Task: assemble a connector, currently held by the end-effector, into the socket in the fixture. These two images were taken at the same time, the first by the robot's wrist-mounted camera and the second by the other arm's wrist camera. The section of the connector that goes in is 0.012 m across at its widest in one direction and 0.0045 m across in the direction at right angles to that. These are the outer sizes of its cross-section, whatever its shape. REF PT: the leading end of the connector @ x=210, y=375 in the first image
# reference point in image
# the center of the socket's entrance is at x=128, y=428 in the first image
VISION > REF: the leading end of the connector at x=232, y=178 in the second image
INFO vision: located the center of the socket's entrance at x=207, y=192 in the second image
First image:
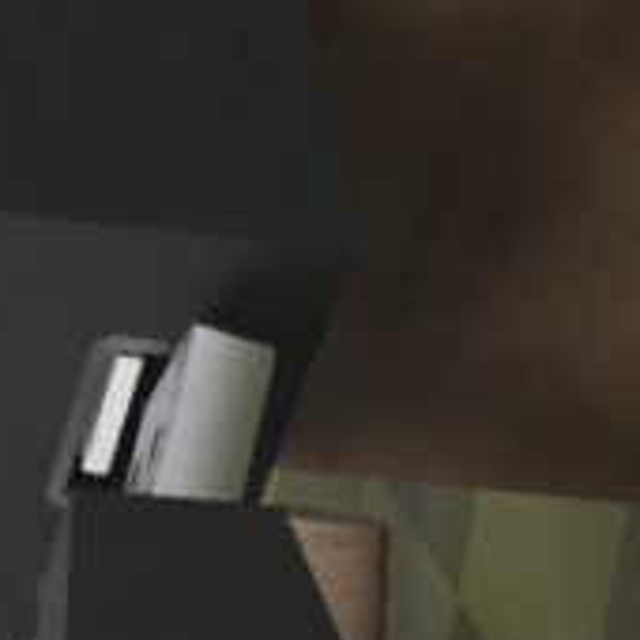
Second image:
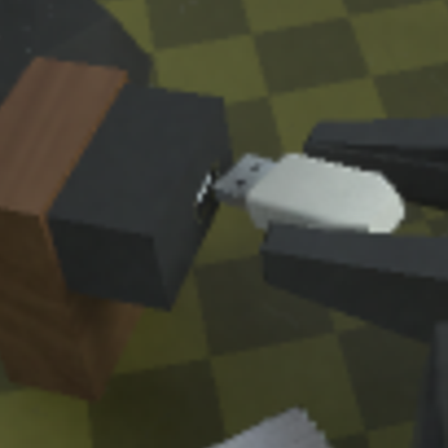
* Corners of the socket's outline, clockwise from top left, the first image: x=107, y=347, x=199, y=357, x=149, y=505, x=62, y=496
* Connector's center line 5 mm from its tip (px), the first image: x=189, y=461
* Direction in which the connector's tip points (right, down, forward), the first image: [0.28, -0.82, 0.50]
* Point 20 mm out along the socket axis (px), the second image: x=297, y=206
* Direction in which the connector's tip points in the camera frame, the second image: [-0.79, -0.07, 0.61]
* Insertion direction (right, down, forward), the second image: [-0.97, -0.09, 0.22]
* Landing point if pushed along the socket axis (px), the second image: x=220, y=176
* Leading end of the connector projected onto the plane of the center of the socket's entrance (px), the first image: x=205, y=338

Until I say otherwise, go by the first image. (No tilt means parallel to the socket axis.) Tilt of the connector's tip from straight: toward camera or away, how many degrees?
Toward, 17°

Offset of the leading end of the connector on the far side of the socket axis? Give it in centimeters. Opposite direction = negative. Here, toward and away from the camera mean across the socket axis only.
-0.67

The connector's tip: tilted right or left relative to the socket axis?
Right

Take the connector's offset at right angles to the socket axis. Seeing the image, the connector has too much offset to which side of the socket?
The right

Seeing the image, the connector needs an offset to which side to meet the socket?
The left

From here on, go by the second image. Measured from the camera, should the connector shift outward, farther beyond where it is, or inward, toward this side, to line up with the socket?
Inward
